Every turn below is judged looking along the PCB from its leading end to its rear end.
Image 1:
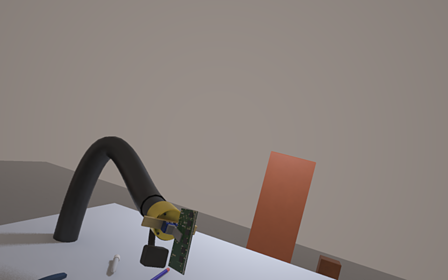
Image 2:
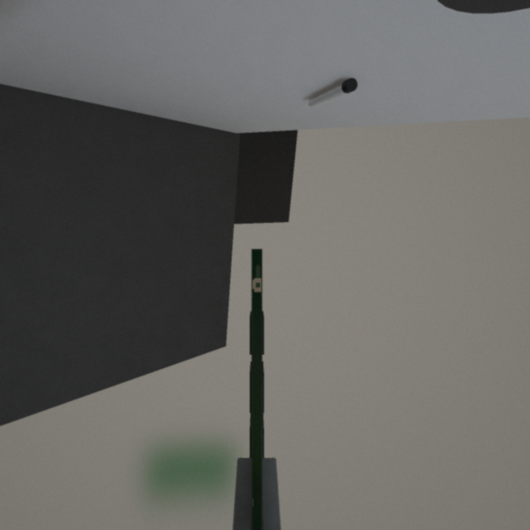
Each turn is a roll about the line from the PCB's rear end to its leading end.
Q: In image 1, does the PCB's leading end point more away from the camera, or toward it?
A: toward
